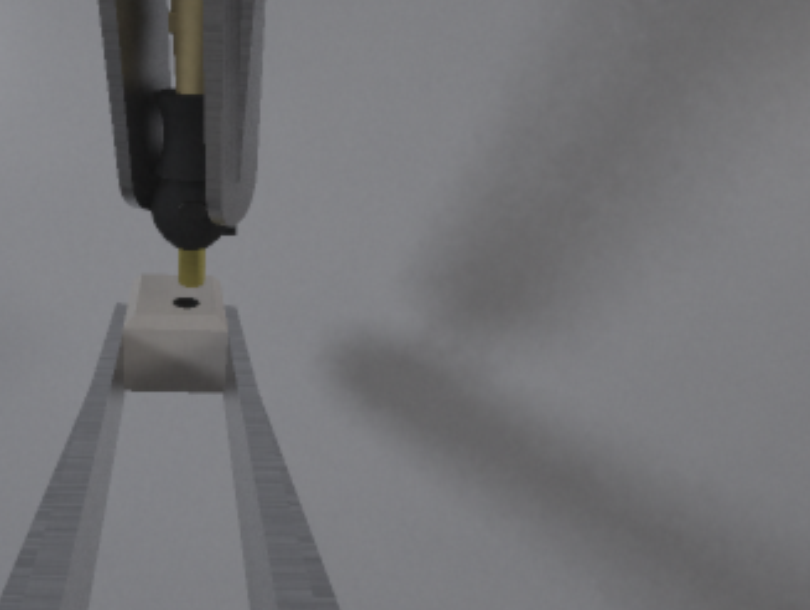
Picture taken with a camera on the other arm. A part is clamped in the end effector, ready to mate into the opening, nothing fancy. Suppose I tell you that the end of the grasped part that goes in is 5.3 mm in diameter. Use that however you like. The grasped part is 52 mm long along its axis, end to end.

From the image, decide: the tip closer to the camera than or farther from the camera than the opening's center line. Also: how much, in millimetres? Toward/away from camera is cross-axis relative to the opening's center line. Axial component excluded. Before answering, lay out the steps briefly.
Tip at (191, 282), opening at (186, 302)
Gap along the axis ≈ 4.0 mm
Pushed straight in, it lands at (190, 300)
Its miss has a component of 2.0 px farther from the camera
Scale that way ≈ 1.98 px/mm
Offset = 2.0 / 1.98 = 1.0 mm
So: 1.0 mm farther
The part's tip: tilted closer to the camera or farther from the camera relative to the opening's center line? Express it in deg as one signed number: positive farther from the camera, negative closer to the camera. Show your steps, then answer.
If it were straight, the part would be seen about 68° from end-on
It's seen about 66° from end-on
Its back end leans 68 - 66 = 2° closer to the camera, so its tip points farther from the camera
So: 2
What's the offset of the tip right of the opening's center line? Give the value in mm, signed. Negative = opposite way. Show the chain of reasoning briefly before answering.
Tip at (191, 282), opening at (186, 302)
Gap along the axis ≈ 4.0 mm
Pushed straight in, it lands at (190, 300)
Its miss has a component of 4.7 px right
Scale that way ≈ 4.97 px/mm
Offset = 4.7 / 4.97 = 0.9 mm
So: 0.9
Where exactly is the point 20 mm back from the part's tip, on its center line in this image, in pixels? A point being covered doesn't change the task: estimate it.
(192, 182)
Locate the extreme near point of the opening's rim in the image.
(185, 308)
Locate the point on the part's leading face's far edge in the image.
(191, 276)
